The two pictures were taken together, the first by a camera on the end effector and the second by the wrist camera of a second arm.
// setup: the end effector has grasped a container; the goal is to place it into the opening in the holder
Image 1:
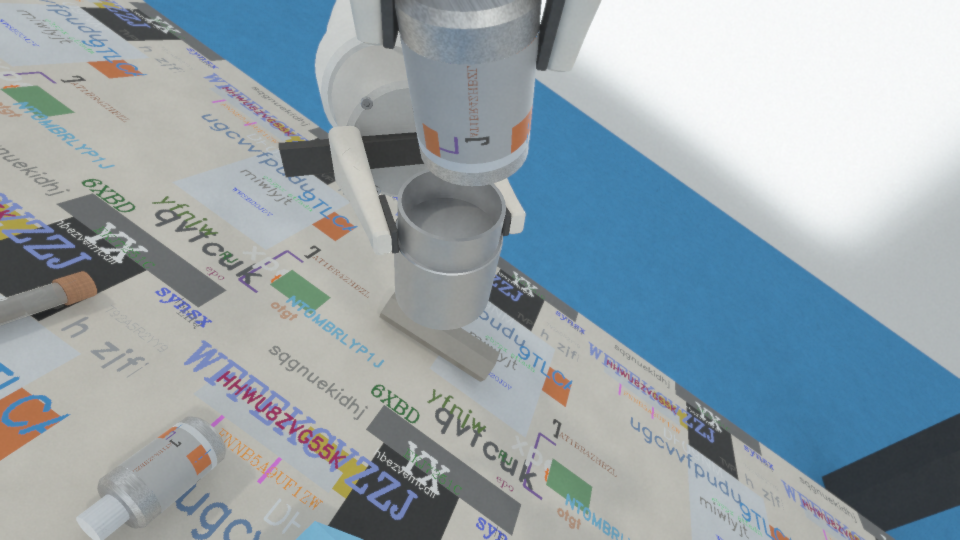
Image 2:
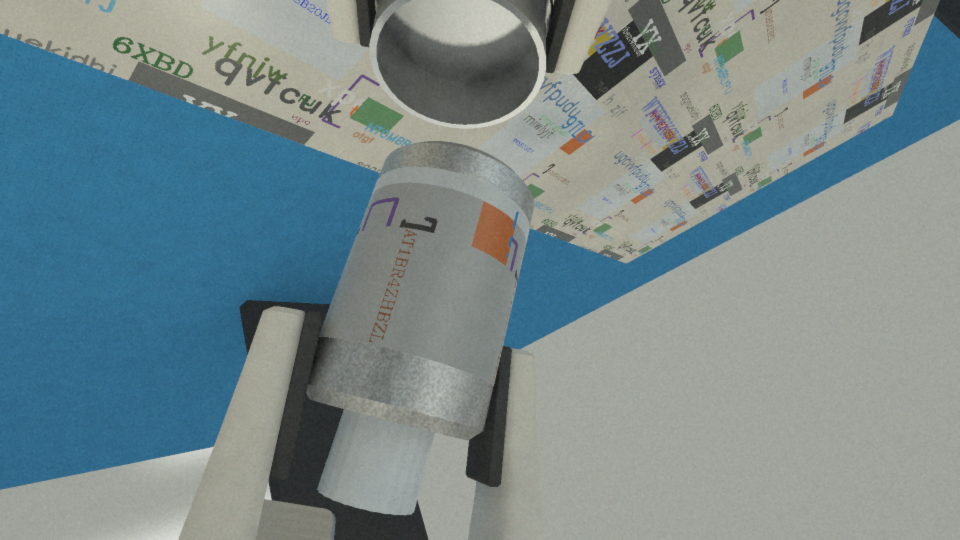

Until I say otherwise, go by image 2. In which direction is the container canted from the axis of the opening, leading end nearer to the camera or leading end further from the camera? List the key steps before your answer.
If it were straight, the container would be seen about 56° from end-on
It's seen about 60° from end-on
Its back end leans 60 - 56 = 4° further from the camera, so its leading end points nearer to the camera
So: nearer
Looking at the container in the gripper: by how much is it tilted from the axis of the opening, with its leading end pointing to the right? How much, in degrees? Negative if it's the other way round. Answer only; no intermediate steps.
10
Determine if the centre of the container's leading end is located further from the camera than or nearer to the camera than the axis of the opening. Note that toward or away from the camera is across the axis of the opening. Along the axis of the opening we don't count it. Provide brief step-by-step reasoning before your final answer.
Image 2: leading end at [460, 184], opening at [458, 69]
Image 1: leading end at [474, 151], opening at [452, 201]
Let g be the gap along the axis, d the offset away from image 2's camera, and s the offset to the right in image 2
s ≈ 2.7 mm
In image 2 it looks 20.5 mm out along the axis: 0.69 g + 0.73 d - 0.01 s = 20.5
In image 1 it looks 14.7 mm out along the axis: 0.74 g - 0.62 d + 0.25 s = 14.7
Solving: g = 23.7 mm, d = 5.7 mm
So: further
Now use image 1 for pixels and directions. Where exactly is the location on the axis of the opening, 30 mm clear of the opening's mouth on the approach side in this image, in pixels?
[461, 121]
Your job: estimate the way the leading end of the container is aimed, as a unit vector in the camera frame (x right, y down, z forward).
[0.02, 0.54, 0.84]
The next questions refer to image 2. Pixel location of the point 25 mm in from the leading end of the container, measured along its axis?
[425, 302]
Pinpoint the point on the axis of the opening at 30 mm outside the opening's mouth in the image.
[445, 193]
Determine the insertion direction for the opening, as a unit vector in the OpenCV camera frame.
[0.05, -0.92, 0.39]
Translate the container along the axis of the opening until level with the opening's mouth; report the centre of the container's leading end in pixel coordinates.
[468, 91]
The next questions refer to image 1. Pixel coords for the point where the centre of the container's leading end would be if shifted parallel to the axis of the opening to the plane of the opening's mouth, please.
[465, 212]
